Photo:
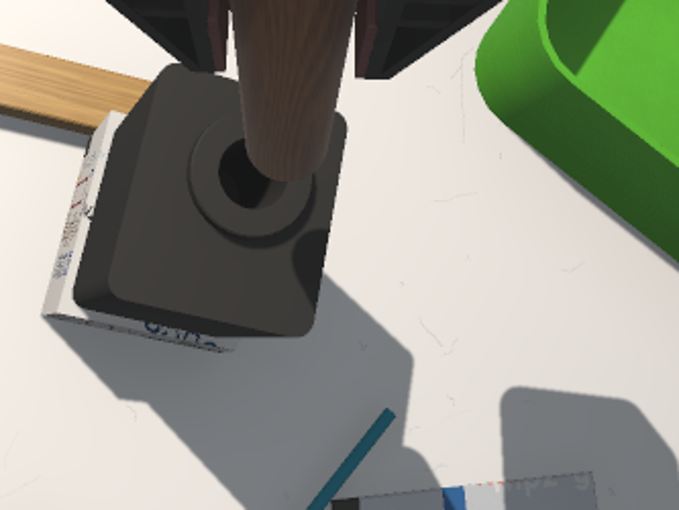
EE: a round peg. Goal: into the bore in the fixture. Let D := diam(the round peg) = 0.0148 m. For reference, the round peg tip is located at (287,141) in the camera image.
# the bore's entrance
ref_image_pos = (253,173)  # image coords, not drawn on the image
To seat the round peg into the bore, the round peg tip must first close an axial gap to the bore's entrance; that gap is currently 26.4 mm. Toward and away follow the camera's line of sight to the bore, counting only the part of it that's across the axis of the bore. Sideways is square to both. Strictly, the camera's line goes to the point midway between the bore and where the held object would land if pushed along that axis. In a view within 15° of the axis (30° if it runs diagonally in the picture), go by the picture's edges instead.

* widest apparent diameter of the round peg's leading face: 82 px
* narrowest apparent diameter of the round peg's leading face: 79 px
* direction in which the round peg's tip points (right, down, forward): [-0.02, 0.33, 0.94]
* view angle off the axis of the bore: 20 degrees
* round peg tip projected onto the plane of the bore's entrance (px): (243,167)
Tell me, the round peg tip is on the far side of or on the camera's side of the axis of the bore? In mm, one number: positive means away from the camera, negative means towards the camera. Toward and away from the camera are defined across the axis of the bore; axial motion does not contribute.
-1
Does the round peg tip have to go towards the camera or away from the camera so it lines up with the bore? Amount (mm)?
away, 1 mm
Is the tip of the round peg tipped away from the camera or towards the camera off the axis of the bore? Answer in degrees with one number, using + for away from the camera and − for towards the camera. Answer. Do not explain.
14
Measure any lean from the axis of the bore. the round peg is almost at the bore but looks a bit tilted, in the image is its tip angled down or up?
its tip is angled down.
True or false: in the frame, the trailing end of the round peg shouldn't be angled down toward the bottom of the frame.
False
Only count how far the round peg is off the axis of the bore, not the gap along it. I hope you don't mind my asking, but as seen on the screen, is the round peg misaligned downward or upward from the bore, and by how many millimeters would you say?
Upward, 2 mm
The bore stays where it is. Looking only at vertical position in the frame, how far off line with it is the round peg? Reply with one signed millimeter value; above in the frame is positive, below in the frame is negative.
+2 mm
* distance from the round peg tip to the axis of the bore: 2 mm
